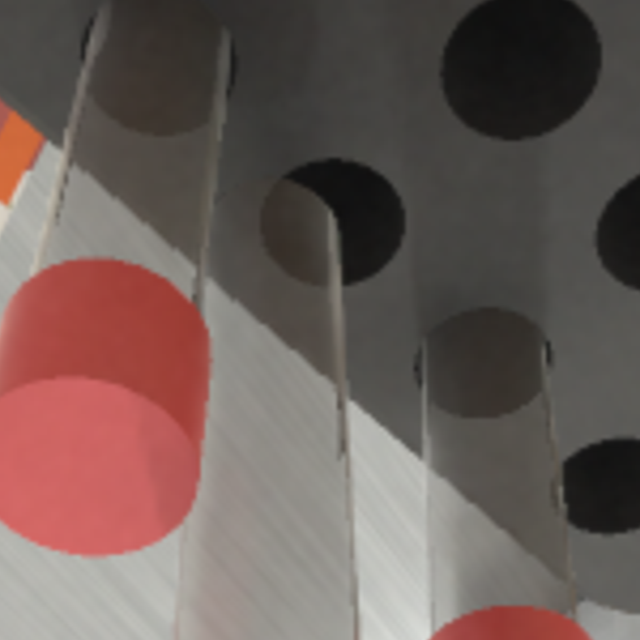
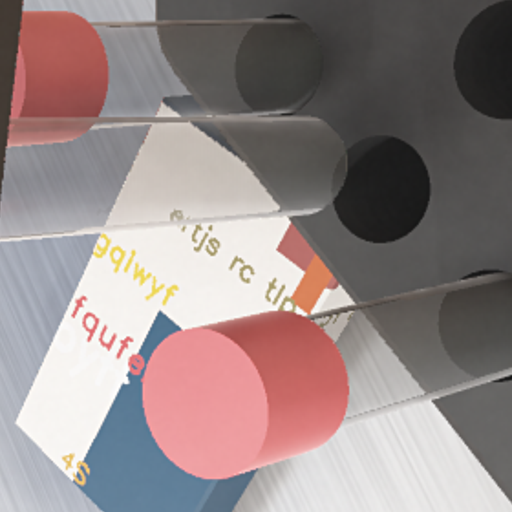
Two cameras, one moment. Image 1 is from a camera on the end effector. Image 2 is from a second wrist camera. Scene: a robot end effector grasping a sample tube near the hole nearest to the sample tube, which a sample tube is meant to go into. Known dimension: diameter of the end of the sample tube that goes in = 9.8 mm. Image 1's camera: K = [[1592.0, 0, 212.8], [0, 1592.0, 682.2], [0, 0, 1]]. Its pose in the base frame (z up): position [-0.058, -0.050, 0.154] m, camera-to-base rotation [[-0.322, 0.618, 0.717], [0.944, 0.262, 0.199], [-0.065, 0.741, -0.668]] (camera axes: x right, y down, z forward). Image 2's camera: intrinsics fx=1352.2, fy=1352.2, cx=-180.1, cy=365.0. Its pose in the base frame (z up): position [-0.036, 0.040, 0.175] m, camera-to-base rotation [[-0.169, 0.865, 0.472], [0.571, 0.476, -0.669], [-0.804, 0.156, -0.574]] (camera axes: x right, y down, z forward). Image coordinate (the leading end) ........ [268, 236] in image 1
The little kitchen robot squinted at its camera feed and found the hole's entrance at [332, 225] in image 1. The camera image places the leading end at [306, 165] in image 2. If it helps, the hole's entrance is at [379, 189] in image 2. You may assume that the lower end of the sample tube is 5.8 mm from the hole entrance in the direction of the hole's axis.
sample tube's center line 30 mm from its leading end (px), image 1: [267, 505]
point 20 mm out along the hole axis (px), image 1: [327, 392]
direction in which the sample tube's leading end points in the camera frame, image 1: [0.03, -0.71, 0.70]
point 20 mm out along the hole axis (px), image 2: [255, 207]
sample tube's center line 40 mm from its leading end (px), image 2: [33, 178]
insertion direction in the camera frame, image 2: [0.80, -0.16, 0.57]
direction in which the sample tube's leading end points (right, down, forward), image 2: [0.78, -0.12, 0.61]
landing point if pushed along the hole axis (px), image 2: [340, 161]
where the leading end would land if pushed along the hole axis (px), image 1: [272, 192]
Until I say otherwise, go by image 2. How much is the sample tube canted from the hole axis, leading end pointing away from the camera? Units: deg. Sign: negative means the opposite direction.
3
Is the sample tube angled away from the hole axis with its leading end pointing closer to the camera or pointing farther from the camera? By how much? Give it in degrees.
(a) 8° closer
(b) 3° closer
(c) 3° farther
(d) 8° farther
c
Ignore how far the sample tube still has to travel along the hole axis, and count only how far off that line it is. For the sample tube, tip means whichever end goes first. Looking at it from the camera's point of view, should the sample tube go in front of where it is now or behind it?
front
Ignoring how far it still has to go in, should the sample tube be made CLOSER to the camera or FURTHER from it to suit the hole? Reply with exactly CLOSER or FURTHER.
CLOSER
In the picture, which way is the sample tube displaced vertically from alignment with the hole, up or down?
Up
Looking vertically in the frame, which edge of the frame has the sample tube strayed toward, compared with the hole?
The top edge
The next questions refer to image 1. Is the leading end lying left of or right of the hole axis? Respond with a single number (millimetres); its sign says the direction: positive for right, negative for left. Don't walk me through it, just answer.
-4.5
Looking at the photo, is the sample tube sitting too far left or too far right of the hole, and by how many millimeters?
Too far left, 4.5 mm
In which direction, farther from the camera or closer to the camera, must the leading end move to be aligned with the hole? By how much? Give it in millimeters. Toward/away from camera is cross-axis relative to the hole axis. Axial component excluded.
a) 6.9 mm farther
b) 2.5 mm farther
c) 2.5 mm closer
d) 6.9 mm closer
b
